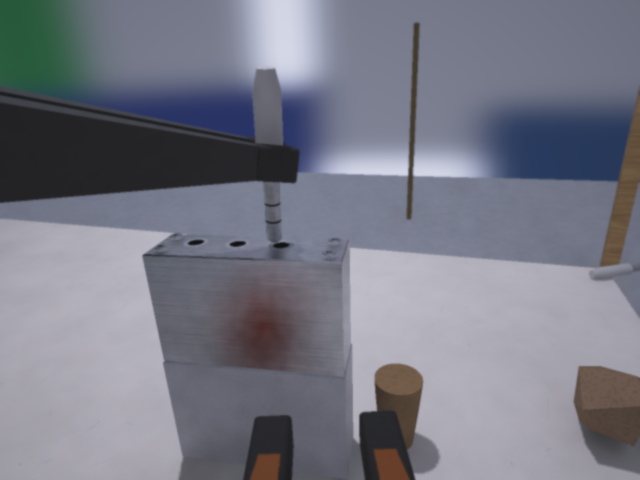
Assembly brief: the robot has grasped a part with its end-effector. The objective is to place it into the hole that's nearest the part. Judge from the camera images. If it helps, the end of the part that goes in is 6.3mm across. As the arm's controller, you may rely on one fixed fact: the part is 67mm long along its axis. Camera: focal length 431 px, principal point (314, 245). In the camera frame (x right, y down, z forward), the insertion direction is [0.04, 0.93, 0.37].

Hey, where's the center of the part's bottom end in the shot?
(274, 240)
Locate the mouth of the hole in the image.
(281, 245)
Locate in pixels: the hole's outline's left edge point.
(272, 246)
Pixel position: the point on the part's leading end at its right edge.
(279, 239)
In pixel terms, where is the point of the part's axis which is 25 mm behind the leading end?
(271, 183)
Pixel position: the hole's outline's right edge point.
(289, 244)
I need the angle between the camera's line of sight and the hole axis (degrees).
68.5
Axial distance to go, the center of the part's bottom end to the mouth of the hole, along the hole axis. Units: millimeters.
2.2 mm
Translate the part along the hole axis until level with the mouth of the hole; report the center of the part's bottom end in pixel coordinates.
(274, 245)
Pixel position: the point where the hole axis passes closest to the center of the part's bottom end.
(280, 240)
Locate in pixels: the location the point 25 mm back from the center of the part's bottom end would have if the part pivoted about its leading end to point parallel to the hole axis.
(269, 180)
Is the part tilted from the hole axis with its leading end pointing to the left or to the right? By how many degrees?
1.7 deg left
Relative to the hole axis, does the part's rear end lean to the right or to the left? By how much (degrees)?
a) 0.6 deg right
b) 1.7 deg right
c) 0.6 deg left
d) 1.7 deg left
b
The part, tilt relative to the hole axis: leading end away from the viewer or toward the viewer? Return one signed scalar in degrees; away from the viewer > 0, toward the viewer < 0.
8.0
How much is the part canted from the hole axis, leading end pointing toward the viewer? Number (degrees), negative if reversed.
-8.0
